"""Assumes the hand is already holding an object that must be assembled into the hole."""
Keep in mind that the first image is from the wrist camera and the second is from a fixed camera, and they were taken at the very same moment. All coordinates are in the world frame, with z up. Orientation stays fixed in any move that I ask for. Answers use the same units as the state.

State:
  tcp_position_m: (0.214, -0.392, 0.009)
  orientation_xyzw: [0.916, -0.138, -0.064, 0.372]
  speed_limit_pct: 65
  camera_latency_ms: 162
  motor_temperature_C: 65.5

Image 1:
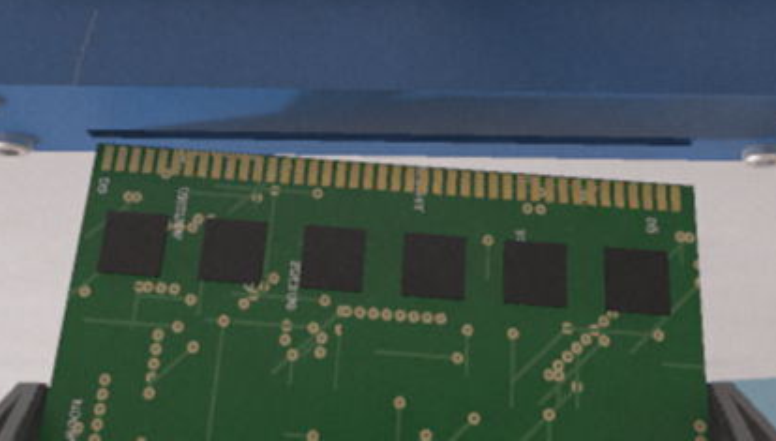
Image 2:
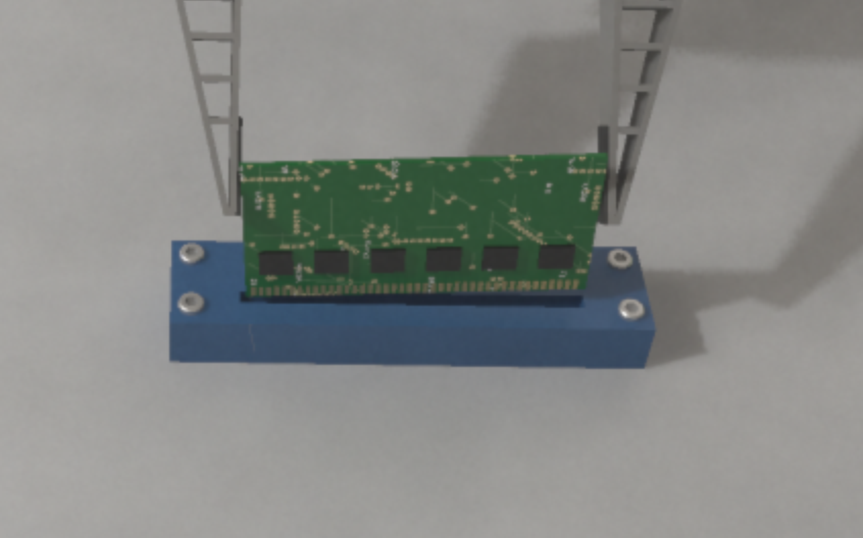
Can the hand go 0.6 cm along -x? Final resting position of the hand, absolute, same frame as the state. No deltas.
(0.208, -0.392, 0.009)

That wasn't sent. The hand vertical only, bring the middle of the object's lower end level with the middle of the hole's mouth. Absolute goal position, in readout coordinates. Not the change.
(0.214, -0.392, 0.005)
